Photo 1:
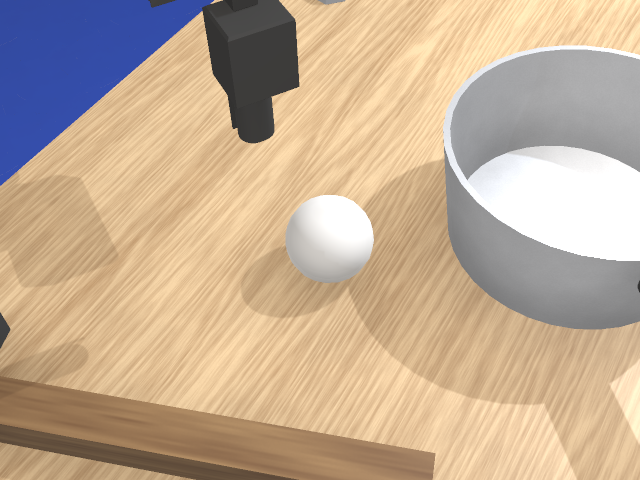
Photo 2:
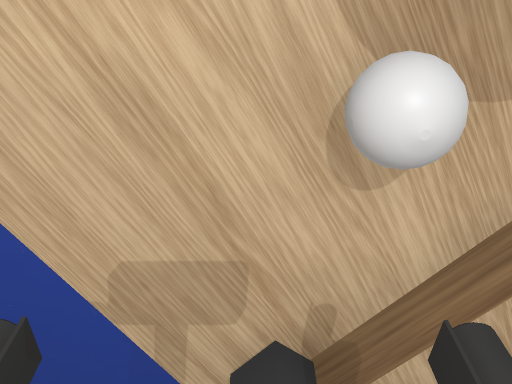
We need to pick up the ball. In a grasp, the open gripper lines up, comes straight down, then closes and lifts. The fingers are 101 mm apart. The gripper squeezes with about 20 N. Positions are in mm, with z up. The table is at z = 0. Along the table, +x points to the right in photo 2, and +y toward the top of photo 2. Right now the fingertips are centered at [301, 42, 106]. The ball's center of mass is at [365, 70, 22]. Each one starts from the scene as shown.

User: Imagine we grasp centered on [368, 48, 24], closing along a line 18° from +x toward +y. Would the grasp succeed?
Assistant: No

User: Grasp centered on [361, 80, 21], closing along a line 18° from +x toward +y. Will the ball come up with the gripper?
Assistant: Yes

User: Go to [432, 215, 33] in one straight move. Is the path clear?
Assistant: No.
